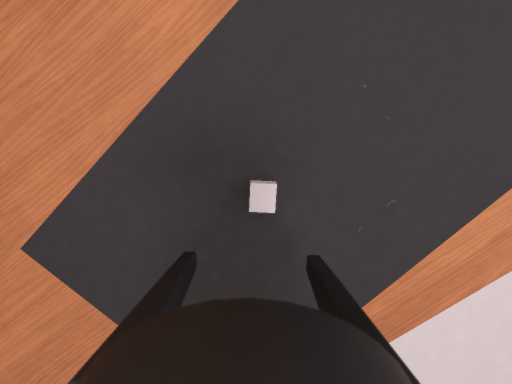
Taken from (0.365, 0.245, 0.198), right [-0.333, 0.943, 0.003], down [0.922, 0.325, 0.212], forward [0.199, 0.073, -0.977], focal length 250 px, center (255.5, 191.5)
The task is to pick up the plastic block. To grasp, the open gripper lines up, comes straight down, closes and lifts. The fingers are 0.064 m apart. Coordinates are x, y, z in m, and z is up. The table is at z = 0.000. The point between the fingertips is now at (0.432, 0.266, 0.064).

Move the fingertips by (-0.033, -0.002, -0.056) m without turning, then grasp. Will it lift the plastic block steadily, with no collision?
Yes

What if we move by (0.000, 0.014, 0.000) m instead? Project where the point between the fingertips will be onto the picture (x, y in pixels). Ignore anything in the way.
(274, 268)

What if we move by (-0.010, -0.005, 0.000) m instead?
(248, 242)

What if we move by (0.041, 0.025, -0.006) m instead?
(267, 324)
